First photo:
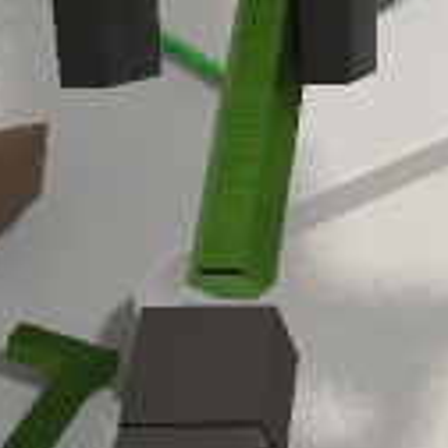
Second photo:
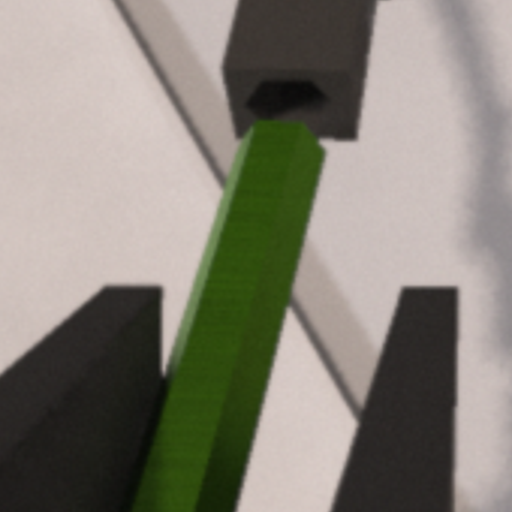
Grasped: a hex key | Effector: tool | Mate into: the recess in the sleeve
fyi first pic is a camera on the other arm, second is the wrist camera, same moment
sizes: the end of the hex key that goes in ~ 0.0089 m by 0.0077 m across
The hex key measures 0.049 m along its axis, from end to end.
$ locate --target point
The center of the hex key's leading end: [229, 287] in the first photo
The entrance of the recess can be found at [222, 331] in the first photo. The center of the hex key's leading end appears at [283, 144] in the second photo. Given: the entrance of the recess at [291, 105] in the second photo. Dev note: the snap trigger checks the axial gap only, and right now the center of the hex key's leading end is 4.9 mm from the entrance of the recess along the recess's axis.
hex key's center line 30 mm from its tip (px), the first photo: [271, 33]
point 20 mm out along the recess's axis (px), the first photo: [249, 160]
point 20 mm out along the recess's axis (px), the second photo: [257, 277]
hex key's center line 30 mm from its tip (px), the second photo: [206, 414]
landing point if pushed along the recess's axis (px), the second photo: [291, 106]
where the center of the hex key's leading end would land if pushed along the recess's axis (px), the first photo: [222, 332]
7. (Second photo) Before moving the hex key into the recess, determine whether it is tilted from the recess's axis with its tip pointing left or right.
right
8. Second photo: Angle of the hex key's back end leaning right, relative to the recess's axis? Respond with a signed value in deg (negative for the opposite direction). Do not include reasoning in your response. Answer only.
-3.7
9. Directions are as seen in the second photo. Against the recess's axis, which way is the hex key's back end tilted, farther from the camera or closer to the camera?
closer
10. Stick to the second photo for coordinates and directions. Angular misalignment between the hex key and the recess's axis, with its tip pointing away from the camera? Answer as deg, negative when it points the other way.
5.6
